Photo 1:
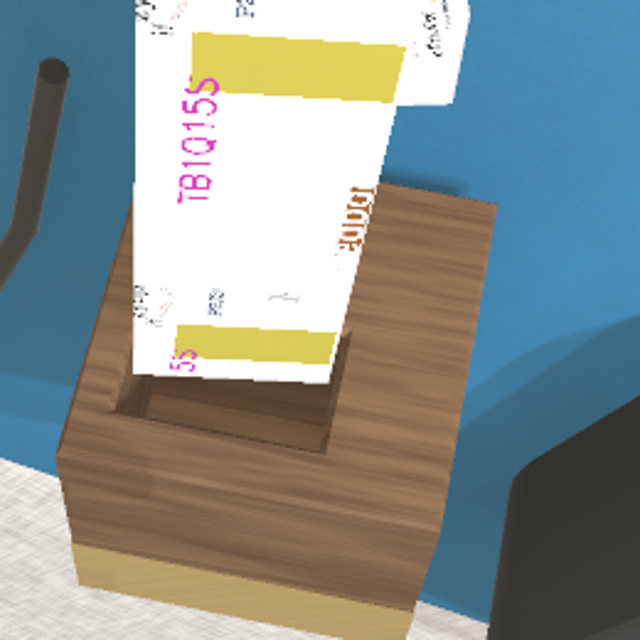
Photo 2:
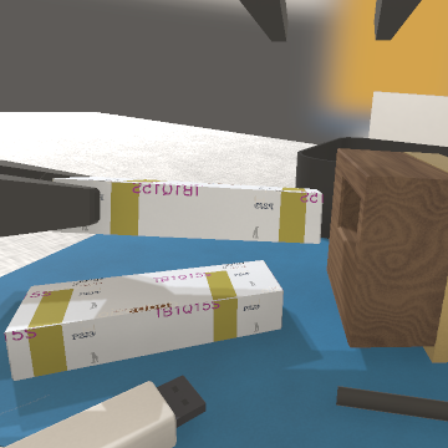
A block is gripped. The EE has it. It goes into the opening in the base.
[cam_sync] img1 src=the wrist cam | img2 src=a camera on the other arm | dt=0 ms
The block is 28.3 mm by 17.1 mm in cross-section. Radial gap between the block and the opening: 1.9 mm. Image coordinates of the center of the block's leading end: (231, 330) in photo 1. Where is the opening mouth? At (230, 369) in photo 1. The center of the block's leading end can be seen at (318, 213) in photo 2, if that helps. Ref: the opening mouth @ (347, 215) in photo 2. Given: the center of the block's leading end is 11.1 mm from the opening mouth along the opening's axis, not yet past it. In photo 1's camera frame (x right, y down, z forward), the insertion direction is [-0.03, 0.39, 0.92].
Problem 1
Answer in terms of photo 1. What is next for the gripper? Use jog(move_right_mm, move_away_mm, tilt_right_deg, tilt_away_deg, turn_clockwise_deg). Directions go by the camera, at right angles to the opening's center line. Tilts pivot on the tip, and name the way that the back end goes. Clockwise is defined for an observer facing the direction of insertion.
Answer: jog(0.0, 0.1, -3, 1, 11)
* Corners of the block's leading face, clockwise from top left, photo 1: (140, 278), (323, 288), (324, 382), (136, 372)
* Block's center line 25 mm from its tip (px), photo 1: (244, 226)
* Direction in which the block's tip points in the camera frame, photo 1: [-0.08, 0.38, 0.92]
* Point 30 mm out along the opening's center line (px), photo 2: (267, 212)
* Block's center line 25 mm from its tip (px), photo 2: (251, 210)
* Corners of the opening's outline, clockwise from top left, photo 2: (342, 178), (359, 200), (353, 258), (338, 226)
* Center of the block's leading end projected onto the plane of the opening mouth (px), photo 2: (347, 215)
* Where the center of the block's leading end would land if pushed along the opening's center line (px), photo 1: (230, 369)

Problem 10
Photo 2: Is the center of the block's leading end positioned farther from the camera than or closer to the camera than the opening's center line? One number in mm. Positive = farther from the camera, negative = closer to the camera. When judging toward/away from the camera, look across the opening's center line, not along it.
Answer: 0.0
